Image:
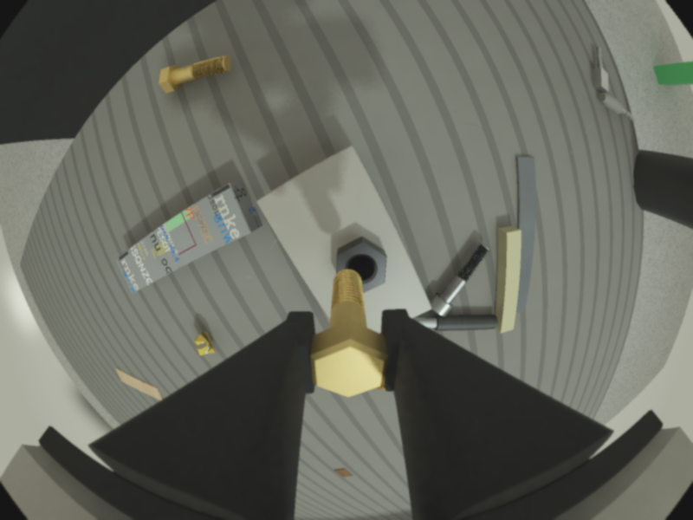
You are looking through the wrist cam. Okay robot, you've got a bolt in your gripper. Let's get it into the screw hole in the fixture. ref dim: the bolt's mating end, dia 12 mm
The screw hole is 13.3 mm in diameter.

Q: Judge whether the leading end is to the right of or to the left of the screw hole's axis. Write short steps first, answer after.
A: Leading end at [347, 281], screw hole at [361, 269]
Gap along the axis ≈ 17.0 mm
Pushed straight in, it lands at [348, 267]
Its miss has a component of 13.2 px to the left
Scale that way ≈ 2.09 px/mm
Offset = 13.2 / 2.09 = 6.3 mm
So: Left
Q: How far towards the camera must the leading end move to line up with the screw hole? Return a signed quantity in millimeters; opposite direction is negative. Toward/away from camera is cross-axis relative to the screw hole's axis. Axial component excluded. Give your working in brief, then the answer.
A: Leading end at [347, 281], screw hole at [361, 269]
Gap along the axis ≈ 17.0 mm
Pushed straight in, it lands at [348, 267]
Its miss has a component of 2.5 px nearer to the camera
Scale that way ≈ 1.95 px/mm
Offset = 2.5 / 1.95 = 1.3 mm
So: -1.3
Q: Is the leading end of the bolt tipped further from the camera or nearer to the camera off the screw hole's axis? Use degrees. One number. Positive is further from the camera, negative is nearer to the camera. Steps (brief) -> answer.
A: If it were straight, the bolt would be seen about 24° from end-on
It's seen about 27° from end-on
Its back end leans 27 - 24 = 3° further from the camera, so its leading end points nearer to the camera
So: -3
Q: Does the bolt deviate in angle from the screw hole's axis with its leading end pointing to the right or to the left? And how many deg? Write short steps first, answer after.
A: Leading end at [347, 281]
50 mm back along its center line: [349, 371]
If it were straight, that would be at [343, 364]
The difference has a component of 5.6 px to the right
At about 4.05 px/mm, that's 5.6 / 4.05 = 1.4 mm
Its back end leans asin(1.4 / 50) = 2° that way, so its leading end points to the left
So: Left, 2°
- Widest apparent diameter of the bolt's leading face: 28 px
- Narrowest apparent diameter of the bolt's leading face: 24 px
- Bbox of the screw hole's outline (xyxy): [347, 256, 375, 281]
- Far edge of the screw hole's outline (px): [361, 282]
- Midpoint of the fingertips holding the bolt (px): [348, 335]
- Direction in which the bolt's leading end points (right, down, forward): [-0.01, -0.38, 0.93]
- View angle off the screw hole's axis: 21°
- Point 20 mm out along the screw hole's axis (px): [362, 287]
